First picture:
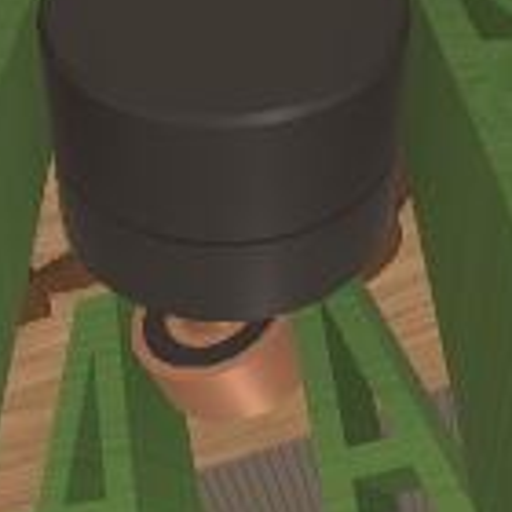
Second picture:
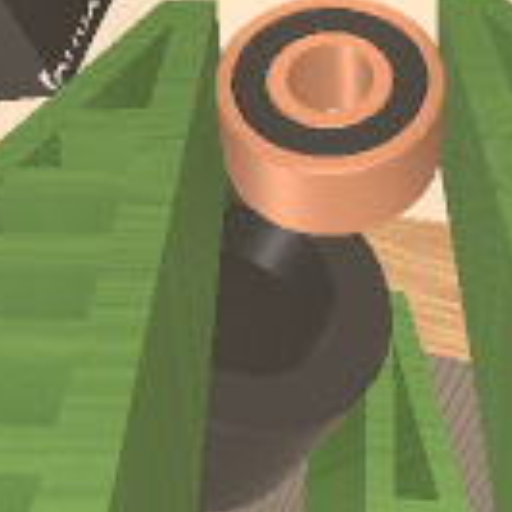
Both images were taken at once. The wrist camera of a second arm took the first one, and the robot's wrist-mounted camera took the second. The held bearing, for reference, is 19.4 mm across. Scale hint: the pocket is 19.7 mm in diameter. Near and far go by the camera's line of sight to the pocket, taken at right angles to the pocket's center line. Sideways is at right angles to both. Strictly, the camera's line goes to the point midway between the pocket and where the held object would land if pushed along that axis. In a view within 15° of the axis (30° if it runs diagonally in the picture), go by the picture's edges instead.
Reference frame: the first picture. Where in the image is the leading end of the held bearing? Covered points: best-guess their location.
(211, 308)
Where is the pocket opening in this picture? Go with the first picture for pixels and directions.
(226, 199)
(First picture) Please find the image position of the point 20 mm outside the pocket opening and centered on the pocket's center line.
(227, 328)
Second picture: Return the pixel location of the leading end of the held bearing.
(332, 143)
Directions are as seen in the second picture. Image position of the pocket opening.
(243, 286)
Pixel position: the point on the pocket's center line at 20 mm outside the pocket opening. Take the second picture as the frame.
(312, 175)
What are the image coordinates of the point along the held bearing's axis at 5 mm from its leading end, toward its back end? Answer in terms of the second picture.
(331, 108)
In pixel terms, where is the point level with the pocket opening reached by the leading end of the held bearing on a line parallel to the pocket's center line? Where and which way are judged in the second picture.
(261, 259)
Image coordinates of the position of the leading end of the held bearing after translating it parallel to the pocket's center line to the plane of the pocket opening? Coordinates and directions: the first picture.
(208, 175)
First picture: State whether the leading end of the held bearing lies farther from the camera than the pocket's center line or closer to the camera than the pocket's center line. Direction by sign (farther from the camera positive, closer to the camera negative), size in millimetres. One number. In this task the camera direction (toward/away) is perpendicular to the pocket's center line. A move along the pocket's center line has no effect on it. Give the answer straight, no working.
+3.5
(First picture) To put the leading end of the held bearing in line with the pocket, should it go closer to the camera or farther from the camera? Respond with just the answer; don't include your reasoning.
closer
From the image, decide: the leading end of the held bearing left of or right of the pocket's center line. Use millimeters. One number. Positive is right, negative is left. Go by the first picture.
-1.7
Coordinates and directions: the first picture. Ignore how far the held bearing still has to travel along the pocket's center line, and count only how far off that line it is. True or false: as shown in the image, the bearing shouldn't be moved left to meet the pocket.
True
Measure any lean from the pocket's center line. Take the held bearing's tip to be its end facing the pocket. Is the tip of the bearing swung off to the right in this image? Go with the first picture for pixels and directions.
No.
